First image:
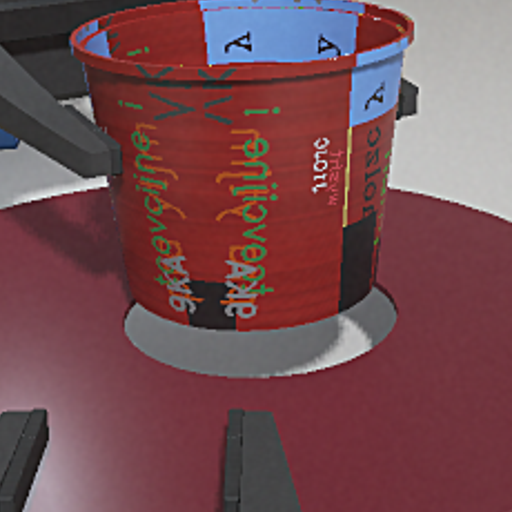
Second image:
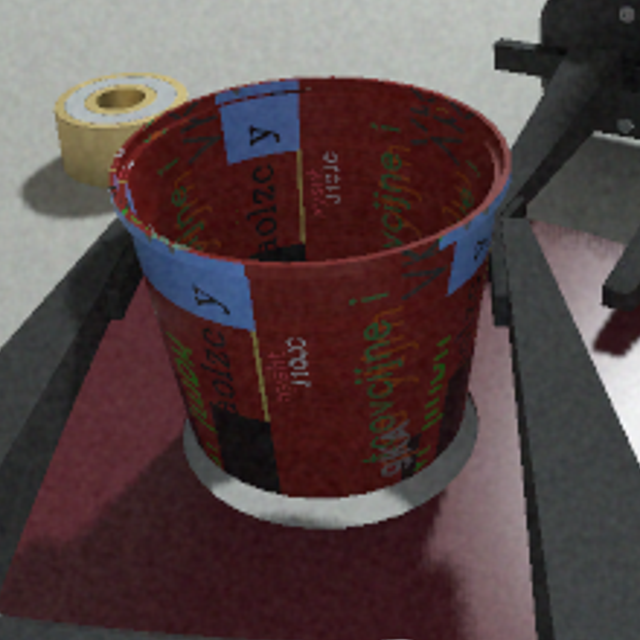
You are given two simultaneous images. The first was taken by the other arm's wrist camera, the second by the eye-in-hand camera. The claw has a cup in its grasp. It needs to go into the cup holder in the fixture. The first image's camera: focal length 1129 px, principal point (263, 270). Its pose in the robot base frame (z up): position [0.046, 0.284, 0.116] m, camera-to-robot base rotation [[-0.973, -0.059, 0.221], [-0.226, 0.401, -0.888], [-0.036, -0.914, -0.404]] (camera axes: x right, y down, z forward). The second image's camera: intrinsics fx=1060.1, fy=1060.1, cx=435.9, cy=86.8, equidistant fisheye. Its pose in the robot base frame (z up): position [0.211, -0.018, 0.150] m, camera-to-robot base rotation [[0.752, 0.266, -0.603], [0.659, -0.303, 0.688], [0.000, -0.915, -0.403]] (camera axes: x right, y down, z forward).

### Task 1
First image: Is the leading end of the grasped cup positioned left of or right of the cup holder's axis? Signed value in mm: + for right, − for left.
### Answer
-1.2
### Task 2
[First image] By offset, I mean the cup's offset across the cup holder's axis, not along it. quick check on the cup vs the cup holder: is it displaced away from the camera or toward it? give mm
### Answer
away from the camera, 2.2 mm
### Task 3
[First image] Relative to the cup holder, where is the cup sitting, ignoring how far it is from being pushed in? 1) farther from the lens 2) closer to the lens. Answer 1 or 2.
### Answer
1
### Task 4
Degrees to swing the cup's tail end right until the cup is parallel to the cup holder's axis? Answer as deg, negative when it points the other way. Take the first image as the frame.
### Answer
0
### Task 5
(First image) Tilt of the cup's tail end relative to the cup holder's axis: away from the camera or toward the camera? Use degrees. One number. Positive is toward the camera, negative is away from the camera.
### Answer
0
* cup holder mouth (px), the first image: (260, 310)
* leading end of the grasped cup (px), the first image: (252, 275)
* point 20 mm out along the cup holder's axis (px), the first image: (256, 219)
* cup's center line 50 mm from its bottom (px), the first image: (242, 30)
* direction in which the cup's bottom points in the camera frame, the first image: [0.03, 0.91, 0.40]
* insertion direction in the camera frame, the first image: [0.04, 0.91, 0.40]
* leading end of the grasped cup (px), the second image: (326, 401)
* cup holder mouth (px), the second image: (329, 420)
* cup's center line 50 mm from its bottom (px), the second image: (309, 159)
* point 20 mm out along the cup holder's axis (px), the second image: (323, 336)
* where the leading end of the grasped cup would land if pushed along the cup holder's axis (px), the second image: (329, 429)
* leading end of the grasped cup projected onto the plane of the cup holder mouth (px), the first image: (254, 306)
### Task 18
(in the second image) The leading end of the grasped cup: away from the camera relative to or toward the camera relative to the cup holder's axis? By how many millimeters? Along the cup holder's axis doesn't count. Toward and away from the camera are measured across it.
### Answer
toward, 2.5 mm
